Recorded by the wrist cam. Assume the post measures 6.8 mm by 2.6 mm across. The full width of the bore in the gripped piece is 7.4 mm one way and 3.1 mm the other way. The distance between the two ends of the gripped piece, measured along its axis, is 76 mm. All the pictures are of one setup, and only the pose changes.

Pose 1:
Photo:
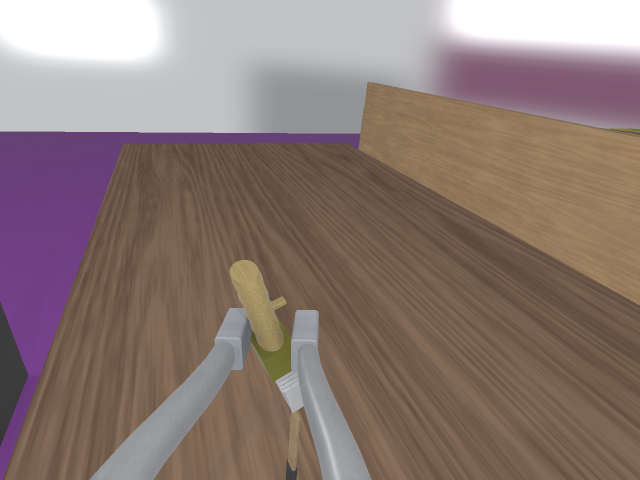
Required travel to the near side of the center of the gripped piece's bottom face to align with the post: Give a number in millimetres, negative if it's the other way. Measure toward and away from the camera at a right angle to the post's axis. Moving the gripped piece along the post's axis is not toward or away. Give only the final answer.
-1.1
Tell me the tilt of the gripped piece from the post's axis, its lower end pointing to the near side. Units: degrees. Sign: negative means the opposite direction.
-6
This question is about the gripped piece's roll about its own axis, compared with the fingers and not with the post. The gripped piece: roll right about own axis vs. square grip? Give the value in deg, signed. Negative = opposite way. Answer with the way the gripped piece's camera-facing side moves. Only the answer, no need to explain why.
31
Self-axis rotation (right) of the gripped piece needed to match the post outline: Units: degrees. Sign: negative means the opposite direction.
-1
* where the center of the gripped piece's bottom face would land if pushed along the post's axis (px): (293, 417)
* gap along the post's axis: 11.7 mm

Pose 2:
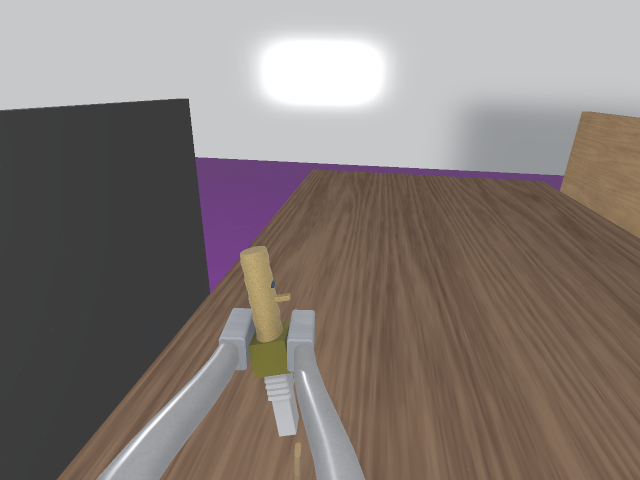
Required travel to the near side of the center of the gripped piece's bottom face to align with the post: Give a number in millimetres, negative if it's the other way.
3.9
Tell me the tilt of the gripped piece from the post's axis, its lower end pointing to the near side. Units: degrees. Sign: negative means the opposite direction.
14
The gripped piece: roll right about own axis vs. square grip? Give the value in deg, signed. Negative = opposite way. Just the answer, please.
-1
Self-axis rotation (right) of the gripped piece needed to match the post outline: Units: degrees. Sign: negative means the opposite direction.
0
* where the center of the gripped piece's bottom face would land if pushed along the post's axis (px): (289, 441)
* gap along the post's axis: 8.9 mm
